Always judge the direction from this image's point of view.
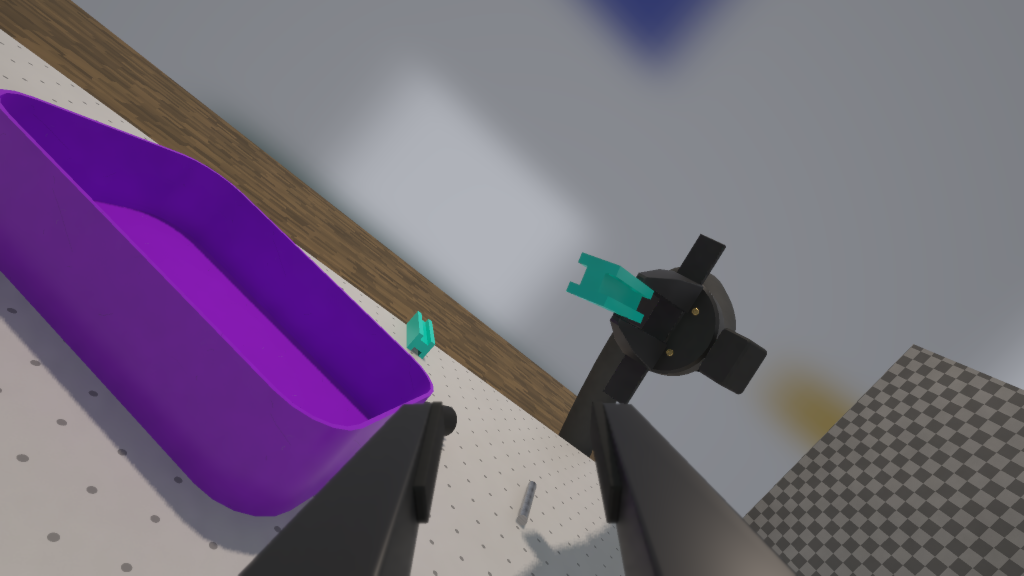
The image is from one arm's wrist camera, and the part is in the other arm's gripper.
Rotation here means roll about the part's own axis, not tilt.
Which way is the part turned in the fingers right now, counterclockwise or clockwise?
counterclockwise
